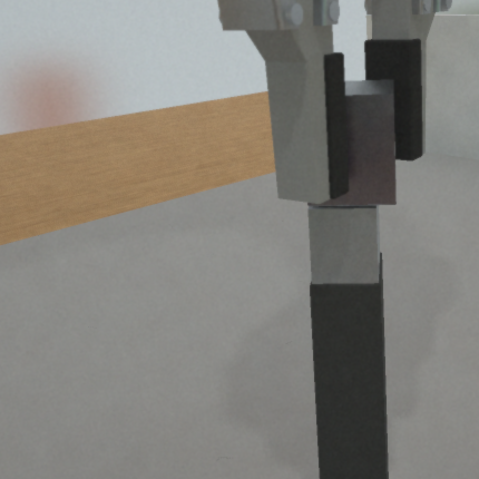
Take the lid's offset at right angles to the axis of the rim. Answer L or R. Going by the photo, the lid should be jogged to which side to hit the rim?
L

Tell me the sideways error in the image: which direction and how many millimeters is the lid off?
Right, 2.8 mm
